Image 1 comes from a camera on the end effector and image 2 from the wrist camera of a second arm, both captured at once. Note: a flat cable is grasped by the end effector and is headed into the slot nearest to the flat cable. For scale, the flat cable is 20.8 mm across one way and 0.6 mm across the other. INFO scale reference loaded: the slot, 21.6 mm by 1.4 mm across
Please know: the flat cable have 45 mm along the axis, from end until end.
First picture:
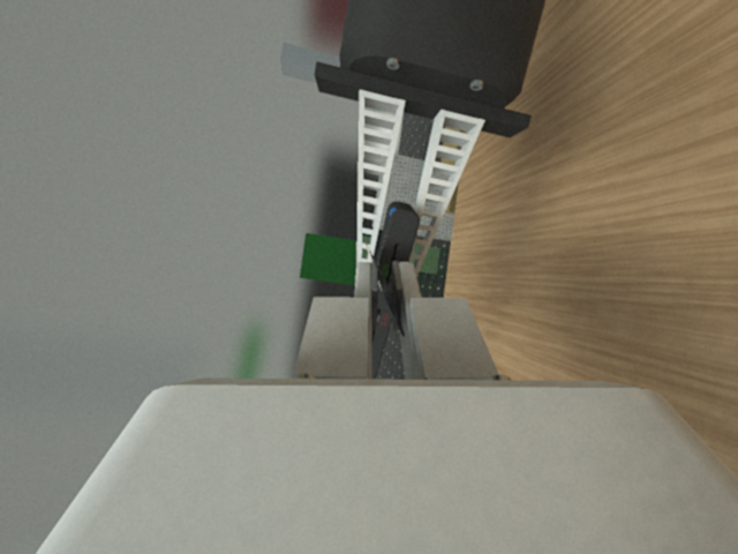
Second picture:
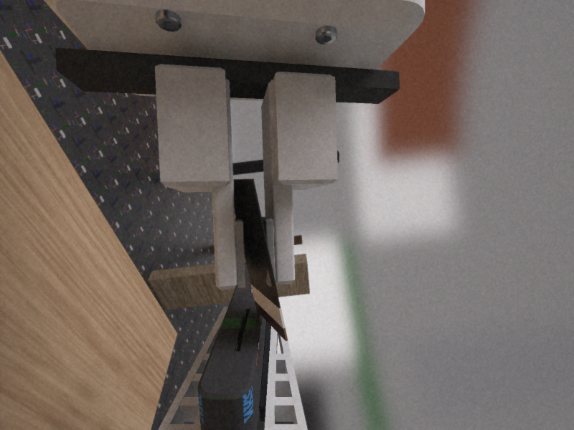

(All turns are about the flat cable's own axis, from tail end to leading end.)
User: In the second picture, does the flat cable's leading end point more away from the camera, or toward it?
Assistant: away
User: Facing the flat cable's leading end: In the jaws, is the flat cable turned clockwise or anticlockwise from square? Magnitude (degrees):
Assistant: clockwise, 17 degrees
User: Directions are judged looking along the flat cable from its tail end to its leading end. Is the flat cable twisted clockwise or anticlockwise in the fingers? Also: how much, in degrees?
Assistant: anticlockwise, 17 degrees
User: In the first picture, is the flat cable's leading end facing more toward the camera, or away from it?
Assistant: away
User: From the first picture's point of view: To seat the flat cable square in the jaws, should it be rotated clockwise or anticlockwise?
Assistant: clockwise
